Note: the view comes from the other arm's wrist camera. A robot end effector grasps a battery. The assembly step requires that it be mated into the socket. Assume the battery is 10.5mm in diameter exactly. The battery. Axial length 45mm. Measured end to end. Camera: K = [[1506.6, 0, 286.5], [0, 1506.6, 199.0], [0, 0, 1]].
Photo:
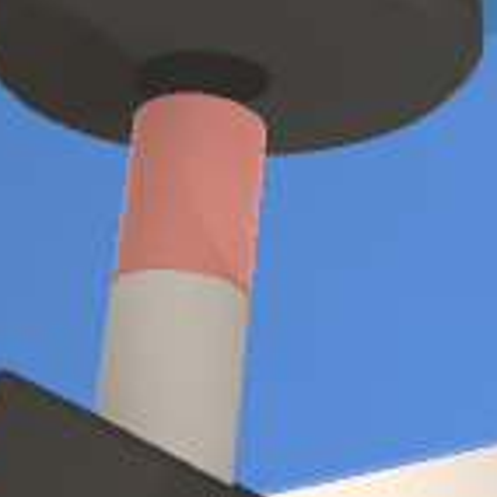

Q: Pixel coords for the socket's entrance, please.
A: [201, 80]

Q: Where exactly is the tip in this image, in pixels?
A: [201, 121]

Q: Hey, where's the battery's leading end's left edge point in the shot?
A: [137, 115]

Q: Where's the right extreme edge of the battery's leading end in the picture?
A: [264, 127]

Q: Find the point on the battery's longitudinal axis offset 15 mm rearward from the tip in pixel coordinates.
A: [180, 298]

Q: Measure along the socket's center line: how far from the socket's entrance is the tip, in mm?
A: 4 mm

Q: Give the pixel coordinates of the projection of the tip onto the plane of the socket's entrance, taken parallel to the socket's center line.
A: [202, 80]

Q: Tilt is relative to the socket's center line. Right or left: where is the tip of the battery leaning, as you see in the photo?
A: right

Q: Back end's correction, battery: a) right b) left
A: a

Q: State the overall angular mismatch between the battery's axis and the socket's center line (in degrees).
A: 7
